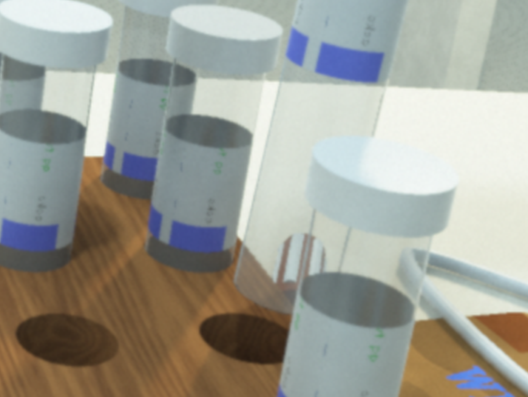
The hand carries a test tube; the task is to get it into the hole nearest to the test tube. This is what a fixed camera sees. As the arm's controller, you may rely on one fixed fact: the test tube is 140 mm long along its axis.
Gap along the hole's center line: 13.1 mm
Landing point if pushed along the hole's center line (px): [274, 335]
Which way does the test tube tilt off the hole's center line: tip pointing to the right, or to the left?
Left
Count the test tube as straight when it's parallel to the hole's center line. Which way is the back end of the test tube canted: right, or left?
It's canted right.
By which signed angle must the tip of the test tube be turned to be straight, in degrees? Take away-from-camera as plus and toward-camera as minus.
+2°
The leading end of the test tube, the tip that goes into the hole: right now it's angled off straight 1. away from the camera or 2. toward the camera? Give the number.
2
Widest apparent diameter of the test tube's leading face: 91 px
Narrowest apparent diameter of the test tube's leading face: 35 px
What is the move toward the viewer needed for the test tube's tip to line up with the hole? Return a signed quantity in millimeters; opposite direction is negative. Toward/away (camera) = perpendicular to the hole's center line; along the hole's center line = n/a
4.9
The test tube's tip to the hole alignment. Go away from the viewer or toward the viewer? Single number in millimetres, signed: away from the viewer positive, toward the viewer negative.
-4.9
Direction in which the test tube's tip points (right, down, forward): [-0.17, 0.95, 0.27]
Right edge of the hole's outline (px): [299, 349]
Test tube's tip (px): [282, 294]
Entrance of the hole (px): [249, 337]
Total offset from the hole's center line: 8.4 mm
